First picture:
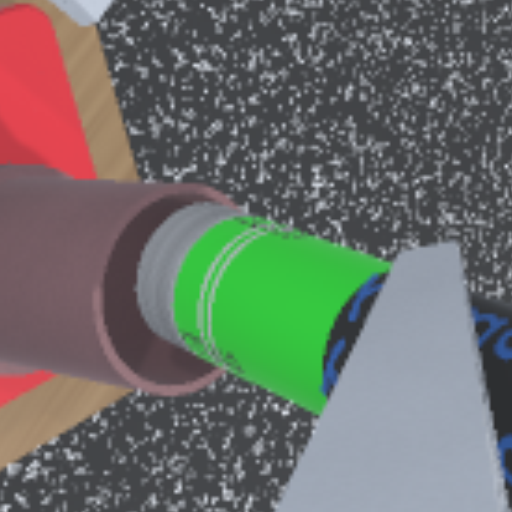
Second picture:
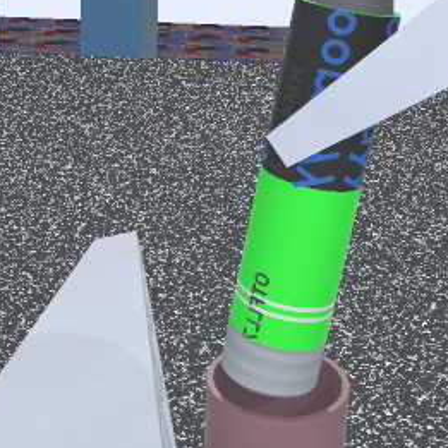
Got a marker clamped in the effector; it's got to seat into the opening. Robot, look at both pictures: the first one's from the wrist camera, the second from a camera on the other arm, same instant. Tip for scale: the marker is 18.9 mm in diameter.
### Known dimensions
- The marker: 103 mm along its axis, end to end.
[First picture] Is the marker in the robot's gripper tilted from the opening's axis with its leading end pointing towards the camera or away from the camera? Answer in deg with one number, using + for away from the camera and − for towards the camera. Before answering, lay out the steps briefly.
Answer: If it were straight, the marker would be seen about 37° from end-on
It's seen about 35° from end-on
Its rear end leans 37 - 35 = 2° towards the camera, so its leading end points away from the camera
Answer: 2
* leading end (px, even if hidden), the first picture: (194, 271)
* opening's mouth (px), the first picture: (182, 288)
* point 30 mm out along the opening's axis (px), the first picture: (329, 305)
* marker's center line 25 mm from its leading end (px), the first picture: (303, 316)
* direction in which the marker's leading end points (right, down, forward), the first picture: [-0.66, -0.05, 0.75]
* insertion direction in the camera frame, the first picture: [-0.72, 0.09, 0.69]
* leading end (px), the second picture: (267, 374)
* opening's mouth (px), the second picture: (277, 379)
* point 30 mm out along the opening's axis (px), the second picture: (285, 239)
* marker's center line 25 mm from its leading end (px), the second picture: (293, 256)
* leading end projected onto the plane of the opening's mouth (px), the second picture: (267, 382)
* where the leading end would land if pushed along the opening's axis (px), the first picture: (187, 270)
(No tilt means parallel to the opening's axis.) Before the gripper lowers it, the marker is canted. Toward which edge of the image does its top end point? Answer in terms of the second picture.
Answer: Right
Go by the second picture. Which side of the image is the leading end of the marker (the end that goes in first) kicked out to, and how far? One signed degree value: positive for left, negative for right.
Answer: 9°
